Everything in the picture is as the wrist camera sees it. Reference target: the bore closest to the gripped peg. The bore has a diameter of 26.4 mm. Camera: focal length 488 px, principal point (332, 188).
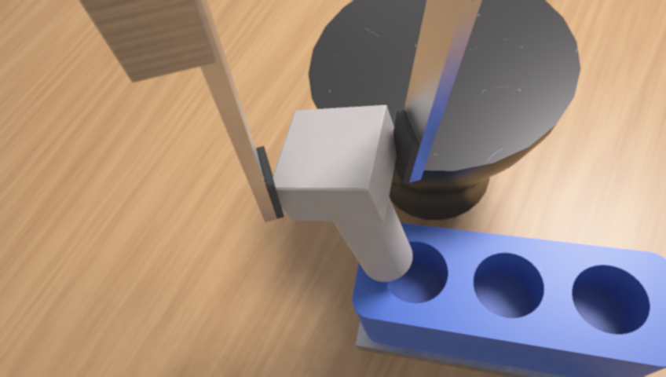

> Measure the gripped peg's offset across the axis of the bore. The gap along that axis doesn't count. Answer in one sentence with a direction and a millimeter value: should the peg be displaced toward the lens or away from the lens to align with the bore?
It should be displaced 4.9 mm toward the lens.
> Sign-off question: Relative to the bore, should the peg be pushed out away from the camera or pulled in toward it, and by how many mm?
In toward the camera, 4.9 mm
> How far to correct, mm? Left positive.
-10.6 mm
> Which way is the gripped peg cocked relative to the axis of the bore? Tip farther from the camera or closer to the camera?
closer
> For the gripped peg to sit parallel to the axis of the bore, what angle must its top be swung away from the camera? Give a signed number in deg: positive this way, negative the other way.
-6
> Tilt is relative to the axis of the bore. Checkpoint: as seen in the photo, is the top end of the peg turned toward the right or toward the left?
left
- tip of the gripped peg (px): (386, 257)
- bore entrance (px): (415, 271)
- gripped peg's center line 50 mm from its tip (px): (350, 189)
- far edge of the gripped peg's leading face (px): (384, 235)
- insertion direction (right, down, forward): [0.16, 0.49, 0.86]
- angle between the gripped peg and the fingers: 21 deg
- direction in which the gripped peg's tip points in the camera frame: [0.32, 0.55, 0.77]
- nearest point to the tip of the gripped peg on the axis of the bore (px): (414, 266)
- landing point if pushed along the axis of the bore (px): (387, 262)
